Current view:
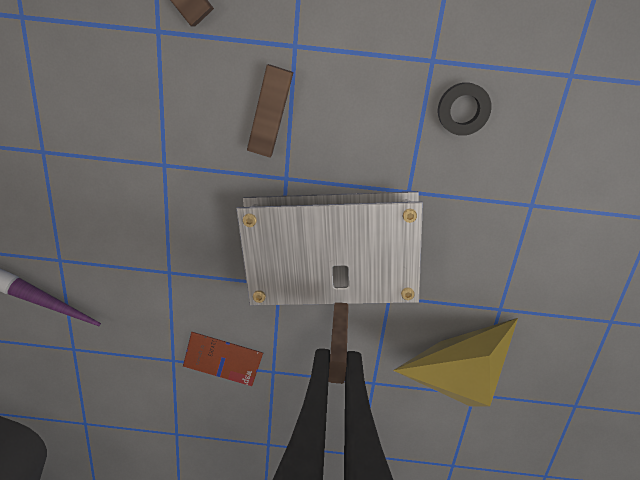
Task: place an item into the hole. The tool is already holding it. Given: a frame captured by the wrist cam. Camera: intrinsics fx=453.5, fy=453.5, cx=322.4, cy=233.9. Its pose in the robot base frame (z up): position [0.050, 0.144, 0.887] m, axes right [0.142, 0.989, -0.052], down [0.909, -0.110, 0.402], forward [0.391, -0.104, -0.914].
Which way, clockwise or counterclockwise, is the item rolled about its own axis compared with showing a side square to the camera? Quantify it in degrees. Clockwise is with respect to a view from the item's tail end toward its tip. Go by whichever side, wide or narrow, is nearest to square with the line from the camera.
2° clockwise

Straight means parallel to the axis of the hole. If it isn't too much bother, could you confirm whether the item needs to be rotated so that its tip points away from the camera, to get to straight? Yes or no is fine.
Yes

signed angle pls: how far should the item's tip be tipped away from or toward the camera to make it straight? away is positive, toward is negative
+4°

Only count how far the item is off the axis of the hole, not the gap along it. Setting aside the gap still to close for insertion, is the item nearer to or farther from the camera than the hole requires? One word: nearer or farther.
farther

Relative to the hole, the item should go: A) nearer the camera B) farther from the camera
A

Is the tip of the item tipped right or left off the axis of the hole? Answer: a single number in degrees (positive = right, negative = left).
1

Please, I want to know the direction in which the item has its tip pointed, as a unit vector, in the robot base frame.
[-0.07, 0.03, -1.00]

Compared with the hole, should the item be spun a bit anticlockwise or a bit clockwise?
anticlockwise

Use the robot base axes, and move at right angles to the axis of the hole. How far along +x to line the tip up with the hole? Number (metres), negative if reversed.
-0.0105

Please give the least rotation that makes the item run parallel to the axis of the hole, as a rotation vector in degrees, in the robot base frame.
[-2, -4, 0]

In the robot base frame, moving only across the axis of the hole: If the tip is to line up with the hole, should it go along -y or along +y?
+y

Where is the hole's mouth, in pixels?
(340, 277)

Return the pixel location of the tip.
(340, 312)

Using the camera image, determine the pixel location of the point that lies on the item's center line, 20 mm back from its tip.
(338, 343)

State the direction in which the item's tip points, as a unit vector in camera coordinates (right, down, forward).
[0.07, -0.46, 0.88]

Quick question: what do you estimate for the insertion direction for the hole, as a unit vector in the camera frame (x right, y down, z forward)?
[0.05, -0.40, 0.91]

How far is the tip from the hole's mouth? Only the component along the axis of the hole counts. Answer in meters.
0.0129 m

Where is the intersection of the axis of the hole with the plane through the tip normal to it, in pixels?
(340, 292)

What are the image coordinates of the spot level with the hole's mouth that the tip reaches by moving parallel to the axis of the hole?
(341, 297)

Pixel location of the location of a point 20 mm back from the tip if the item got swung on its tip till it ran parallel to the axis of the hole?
(339, 340)
